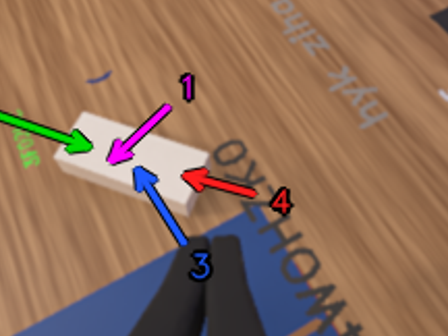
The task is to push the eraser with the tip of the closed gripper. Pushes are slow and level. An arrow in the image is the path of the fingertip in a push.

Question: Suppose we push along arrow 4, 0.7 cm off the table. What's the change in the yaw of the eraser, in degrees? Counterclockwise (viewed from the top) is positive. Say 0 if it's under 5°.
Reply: 0
